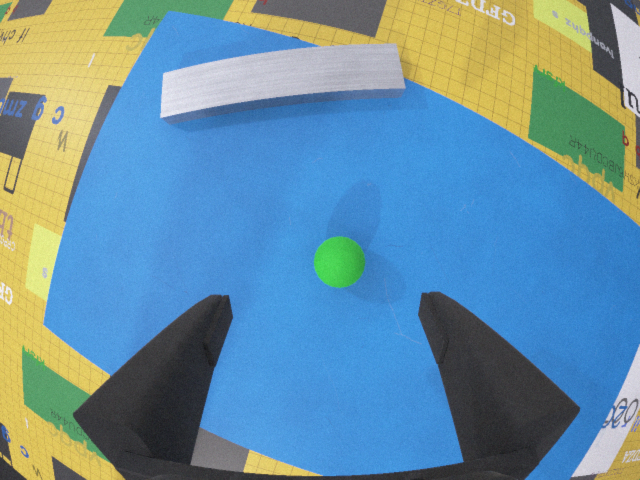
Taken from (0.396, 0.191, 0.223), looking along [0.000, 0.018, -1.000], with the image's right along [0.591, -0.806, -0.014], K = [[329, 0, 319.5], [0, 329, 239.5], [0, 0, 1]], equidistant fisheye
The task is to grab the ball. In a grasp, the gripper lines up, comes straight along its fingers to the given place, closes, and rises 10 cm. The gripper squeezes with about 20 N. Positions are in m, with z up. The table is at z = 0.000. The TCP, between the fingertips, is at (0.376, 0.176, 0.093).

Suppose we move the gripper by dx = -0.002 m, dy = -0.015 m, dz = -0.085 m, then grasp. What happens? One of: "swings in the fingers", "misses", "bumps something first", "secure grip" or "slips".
misses

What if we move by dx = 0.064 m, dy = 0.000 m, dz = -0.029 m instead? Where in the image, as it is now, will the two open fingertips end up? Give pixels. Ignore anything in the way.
(324, 189) and (472, 190)

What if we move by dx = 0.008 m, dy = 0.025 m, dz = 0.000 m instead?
(196, 253) and (383, 250)

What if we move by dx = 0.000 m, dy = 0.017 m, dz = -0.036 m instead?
(225, 273) and (374, 272)

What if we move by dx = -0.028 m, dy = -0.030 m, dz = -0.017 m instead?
(260, 381) and (420, 377)
